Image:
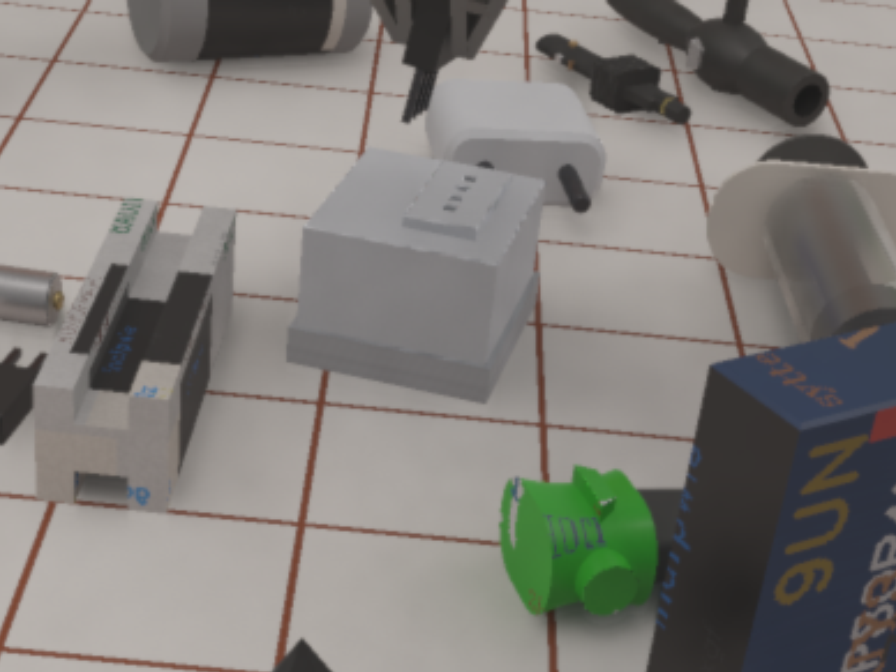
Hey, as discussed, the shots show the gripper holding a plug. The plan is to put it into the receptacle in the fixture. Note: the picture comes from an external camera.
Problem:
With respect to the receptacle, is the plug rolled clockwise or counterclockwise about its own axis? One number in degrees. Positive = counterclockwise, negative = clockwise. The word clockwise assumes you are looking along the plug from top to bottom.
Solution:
1

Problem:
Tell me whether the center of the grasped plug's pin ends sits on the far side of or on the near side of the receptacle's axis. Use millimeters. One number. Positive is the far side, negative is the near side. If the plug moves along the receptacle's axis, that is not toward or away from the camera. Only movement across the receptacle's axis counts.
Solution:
-7.6

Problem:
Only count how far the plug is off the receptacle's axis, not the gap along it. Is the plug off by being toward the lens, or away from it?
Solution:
Toward the lens, 7.6 mm.

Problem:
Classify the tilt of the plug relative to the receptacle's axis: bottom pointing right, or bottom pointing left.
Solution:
Left

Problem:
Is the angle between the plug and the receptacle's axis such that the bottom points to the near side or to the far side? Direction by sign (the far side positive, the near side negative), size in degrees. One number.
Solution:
-9
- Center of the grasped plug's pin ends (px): (414, 115)
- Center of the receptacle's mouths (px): (459, 192)
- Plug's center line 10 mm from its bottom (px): (429, 61)
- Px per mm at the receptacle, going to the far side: 2.1
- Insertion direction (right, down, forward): [-0.09, 0.83, 0.56]
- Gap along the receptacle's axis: 17.0 mm
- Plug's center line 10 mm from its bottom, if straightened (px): (420, 61)
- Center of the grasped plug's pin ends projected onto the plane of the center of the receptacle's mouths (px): (406, 203)
